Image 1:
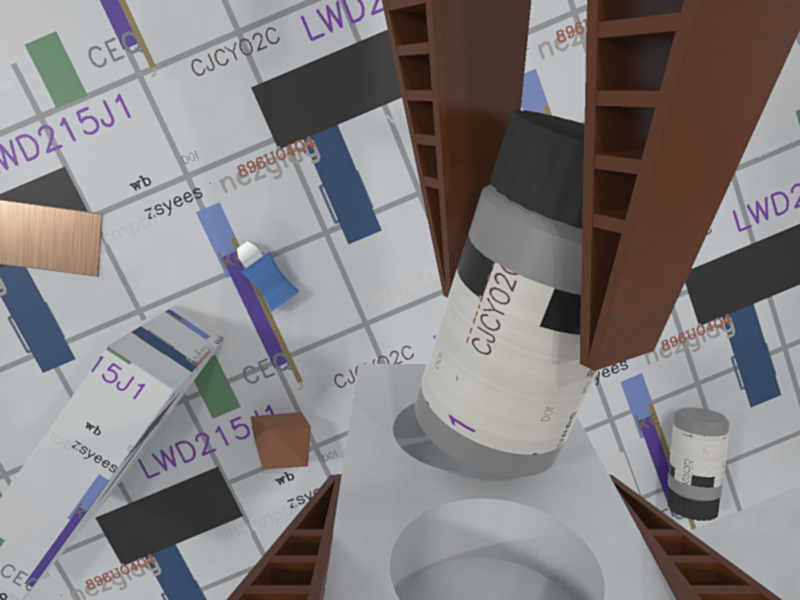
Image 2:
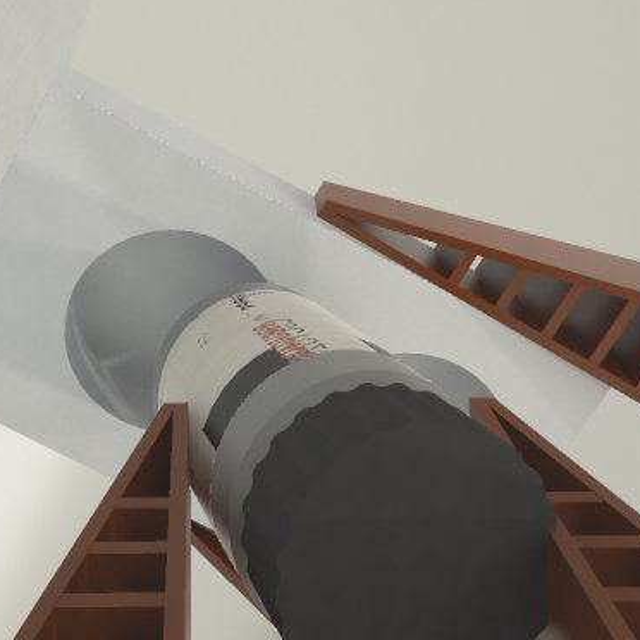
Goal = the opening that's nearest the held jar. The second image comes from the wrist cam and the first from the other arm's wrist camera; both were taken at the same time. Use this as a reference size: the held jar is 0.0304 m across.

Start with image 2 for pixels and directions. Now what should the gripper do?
Swing the held jar's tail end 12.7° left and 9.1° farther from the camera, pivoting on its leading end. Shift the held jar 11 mm left and 5 mm closer to the camera. Then push it straight in.
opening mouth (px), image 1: (467, 428)
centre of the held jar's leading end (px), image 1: (483, 430)
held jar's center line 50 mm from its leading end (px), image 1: (572, 201)
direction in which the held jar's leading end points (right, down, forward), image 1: [-0.24, 0.87, 0.42]
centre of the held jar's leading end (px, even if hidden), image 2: (248, 379)
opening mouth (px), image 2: (172, 333)
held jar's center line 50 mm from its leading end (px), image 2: (376, 520)
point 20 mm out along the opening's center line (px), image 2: (169, 394)
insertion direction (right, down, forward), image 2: [0.02, -0.22, 0.98]
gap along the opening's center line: 7 mm
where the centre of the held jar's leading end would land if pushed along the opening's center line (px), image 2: (246, 359)
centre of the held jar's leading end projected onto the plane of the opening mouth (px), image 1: (482, 459)
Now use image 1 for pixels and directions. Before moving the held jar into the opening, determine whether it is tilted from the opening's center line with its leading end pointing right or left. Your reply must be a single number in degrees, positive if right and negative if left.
-14.9
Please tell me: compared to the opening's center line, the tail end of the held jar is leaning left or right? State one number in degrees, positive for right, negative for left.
14.9
